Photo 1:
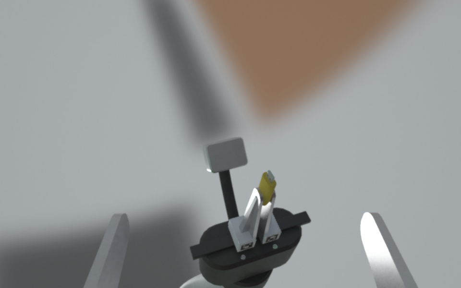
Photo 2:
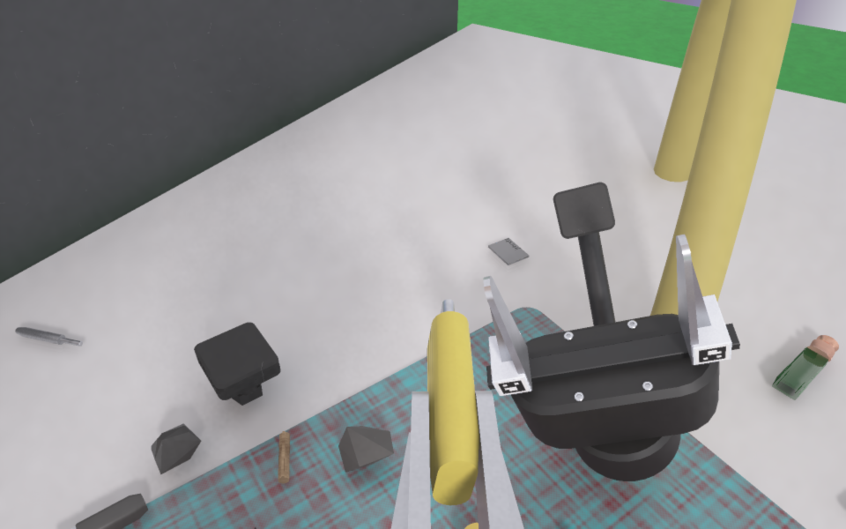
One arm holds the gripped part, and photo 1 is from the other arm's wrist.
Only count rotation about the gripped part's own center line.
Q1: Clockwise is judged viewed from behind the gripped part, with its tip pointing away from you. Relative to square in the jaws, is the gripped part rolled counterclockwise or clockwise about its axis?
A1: clockwise
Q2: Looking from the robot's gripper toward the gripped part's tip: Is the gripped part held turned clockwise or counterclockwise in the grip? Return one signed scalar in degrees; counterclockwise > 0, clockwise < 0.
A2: -7
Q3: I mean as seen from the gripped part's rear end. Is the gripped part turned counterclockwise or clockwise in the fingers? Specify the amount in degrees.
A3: clockwise, 7°
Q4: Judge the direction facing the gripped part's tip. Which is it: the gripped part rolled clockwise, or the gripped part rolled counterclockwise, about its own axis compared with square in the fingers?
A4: counterclockwise
